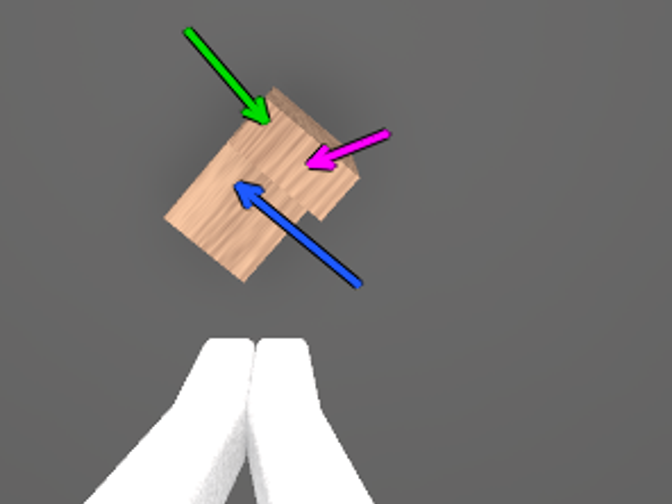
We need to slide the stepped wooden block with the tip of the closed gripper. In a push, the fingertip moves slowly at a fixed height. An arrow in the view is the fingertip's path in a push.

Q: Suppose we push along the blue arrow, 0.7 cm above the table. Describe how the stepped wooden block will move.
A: It slides, and turns clockwise by about 45° (seen from above).
